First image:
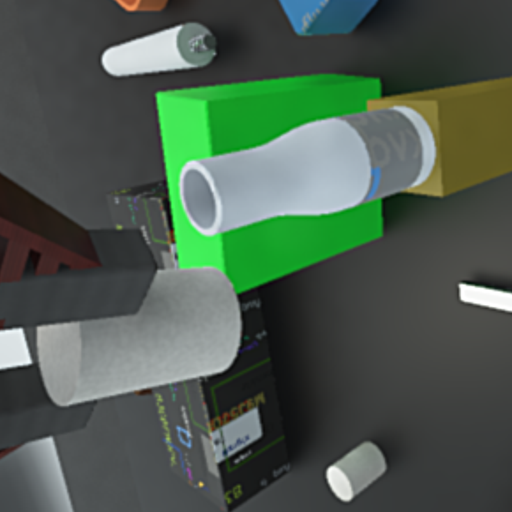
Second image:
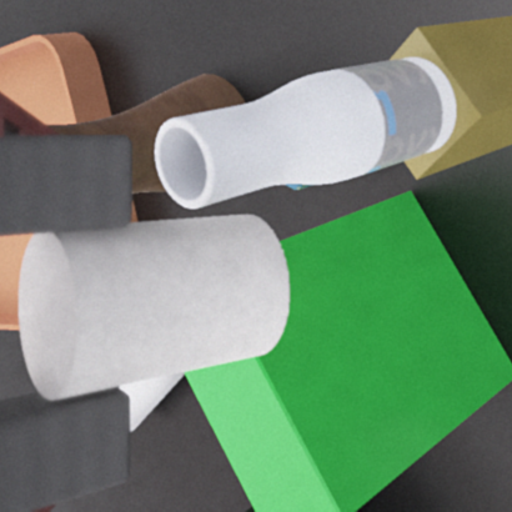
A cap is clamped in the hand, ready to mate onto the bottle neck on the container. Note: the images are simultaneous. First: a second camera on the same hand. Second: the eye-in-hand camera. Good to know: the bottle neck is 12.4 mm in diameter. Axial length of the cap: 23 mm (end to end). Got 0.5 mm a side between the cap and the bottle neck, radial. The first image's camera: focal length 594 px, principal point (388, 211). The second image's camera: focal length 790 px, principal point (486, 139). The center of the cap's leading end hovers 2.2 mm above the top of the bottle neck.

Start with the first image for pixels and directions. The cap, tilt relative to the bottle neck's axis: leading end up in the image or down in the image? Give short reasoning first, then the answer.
Leading end at (213, 319)
20 mm back along its center line: (84, 337)
If it were straight, that would be at (88, 371)
The difference has a component of 33.9 px up in the image
At about 7.09 px/mm, that's 33.9 / 7.09 = 4.8 mm
Its rear end leans asin(4.8 / 20) = 14° that way, so its leading end points down in the image
So: down
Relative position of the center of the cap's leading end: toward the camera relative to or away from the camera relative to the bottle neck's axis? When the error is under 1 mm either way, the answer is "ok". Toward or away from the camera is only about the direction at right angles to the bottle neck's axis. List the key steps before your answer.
The first image: leading end at (213, 319), bottle neck at (198, 199)
The second image: leading end at (252, 284), bottle neck at (182, 164)
Let g be the gap along the axis, d the offset away from the first image's camera, and s the offset downward in the first image
s ≈ 19.2 mm
In the first image it looks 3.1 mm out along the axis: 0.89 g + 0.46 d - 0.05 s = 3.1
In the second image it looks 16.5 mm across the axis (down is positive): 0.72 d + 0.69 s = 16.5
Solving: g = 2.2 mm, d = 4.5 mm
So: away
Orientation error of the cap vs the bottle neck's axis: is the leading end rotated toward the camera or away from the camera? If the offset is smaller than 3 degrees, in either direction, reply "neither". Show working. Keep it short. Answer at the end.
If it were straight, the cap would be seen about 65° from end-on
It's seen about 60° from end-on
Its rear end leans 65 - 60 = 5° toward the camera, so its leading end points away from the camera
So: away
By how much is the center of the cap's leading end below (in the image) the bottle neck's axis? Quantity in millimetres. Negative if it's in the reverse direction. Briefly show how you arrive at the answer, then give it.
Leading end at (213, 319), bottle neck at (198, 199)
Gap along the axis ≈ 2.2 mm
Pushed straight on, it lands at (224, 314)
Its miss has a component of 117.0 px down in the image
Scale that way ≈ 6.09 px/mm
Offset = 117.0 / 6.09 = 19.2 mm
So: 19.2
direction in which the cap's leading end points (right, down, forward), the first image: [0.69, 0.00, 0.73]
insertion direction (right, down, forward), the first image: [0.68, -0.24, 0.69]
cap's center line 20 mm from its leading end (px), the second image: (81, 308)
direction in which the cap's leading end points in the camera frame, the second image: [0.69, 0.00, 0.73]
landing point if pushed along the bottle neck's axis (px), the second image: (266, 278)
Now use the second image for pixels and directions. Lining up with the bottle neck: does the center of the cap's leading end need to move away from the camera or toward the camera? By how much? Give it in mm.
away, 9.2 mm
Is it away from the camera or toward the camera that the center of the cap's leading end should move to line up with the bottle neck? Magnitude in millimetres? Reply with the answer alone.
away, 9.2 mm
